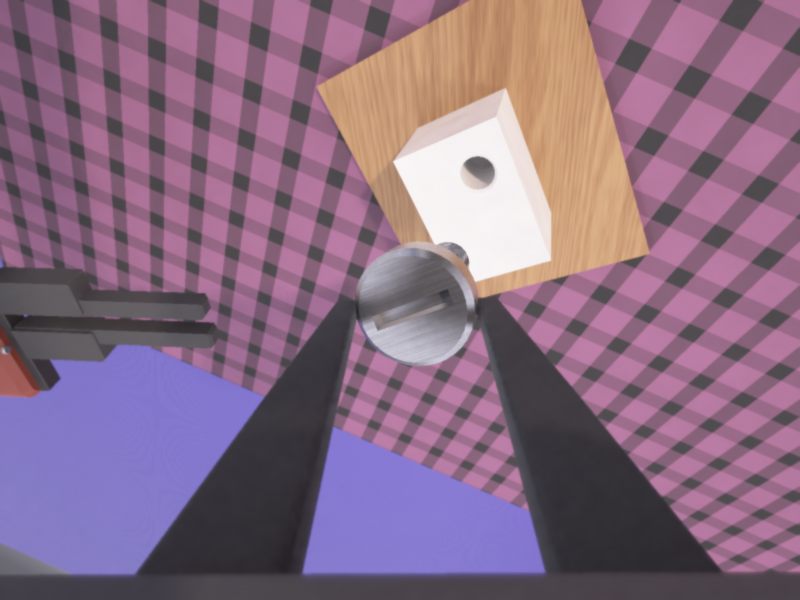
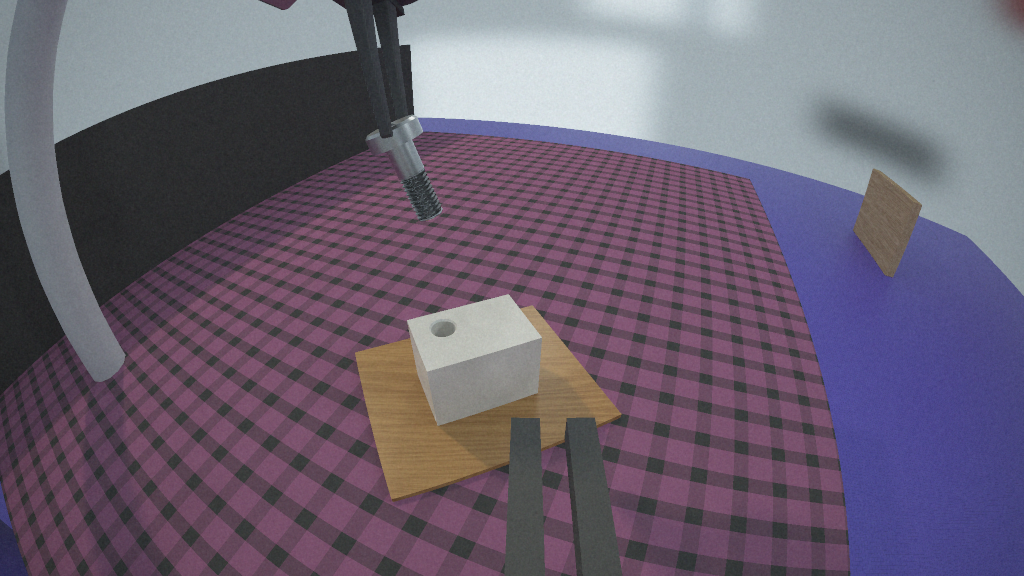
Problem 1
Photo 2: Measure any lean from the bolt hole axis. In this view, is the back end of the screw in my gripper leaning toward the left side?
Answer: Yes

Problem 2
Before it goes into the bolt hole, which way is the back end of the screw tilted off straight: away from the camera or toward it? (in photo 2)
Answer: The back end is tilted 4.3° away from the camera.
